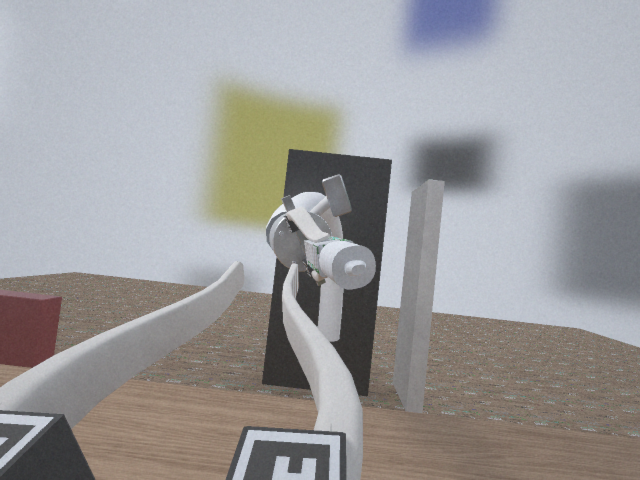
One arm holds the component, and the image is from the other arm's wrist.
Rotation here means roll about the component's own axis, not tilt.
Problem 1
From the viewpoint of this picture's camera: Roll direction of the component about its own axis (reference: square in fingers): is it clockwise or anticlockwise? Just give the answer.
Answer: clockwise
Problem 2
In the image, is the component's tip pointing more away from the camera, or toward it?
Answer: toward
